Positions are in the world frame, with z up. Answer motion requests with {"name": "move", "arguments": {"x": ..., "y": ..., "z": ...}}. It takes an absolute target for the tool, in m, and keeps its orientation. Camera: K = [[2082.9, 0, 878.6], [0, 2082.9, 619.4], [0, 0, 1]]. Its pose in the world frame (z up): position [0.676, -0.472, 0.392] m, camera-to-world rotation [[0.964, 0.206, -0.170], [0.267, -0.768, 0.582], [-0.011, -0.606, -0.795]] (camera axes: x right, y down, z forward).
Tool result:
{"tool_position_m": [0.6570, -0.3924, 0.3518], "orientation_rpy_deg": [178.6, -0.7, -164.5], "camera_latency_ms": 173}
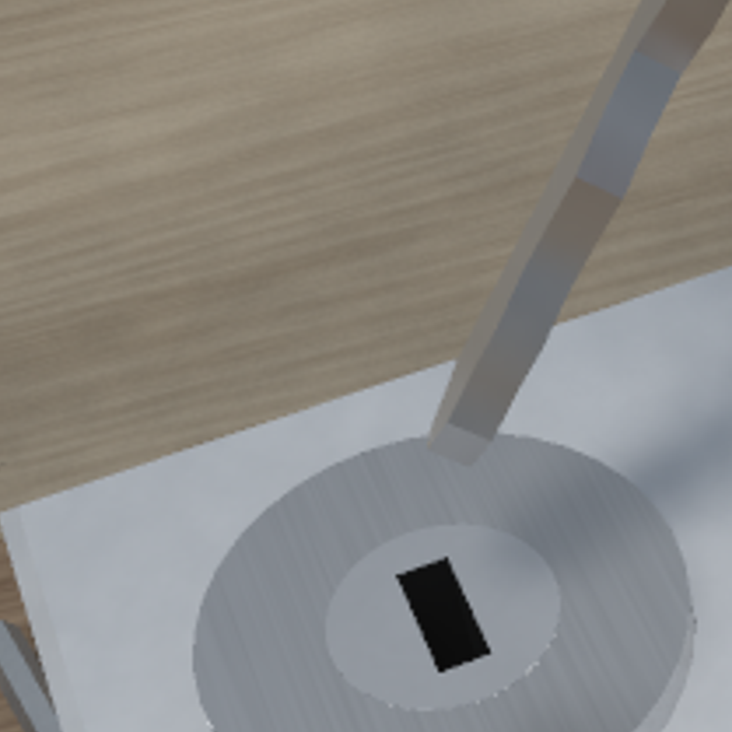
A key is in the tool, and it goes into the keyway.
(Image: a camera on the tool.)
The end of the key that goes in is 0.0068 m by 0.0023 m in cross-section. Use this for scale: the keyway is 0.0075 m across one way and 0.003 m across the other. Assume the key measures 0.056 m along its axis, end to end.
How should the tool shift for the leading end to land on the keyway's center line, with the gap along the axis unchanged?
{"name": "move", "arguments": {"x": 0.6543, "y": -0.3930, "z": 0.3518}}
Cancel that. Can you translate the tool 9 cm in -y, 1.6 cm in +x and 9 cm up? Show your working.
Now at [0.6570, -0.3924, 0.3518]
Move by [0.0160, -0.0900, 0.0900]
x: 0.6570 + 0.0160 = 0.6730
y: -0.3924 - 0.0900 = -0.4824
z: 0.3518 + 0.0900 = 0.4418
So: {"name": "move", "arguments": {"x": 0.6730, "y": -0.4824, "z": 0.4418}}
